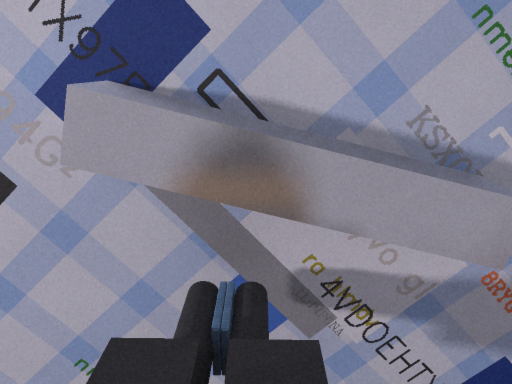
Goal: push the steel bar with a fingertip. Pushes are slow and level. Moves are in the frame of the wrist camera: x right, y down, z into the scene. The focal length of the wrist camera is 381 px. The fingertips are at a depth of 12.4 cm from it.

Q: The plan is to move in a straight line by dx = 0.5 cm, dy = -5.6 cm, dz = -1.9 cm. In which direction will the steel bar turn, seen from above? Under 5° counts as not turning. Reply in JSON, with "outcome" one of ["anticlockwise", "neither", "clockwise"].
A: {"outcome": "clockwise"}
